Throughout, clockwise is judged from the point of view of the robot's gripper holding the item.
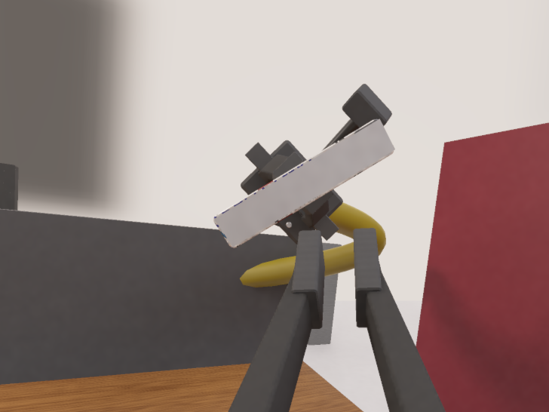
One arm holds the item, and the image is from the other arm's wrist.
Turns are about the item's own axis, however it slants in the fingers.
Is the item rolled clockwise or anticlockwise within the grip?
Anticlockwise
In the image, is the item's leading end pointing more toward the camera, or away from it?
Toward
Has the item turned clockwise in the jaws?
No
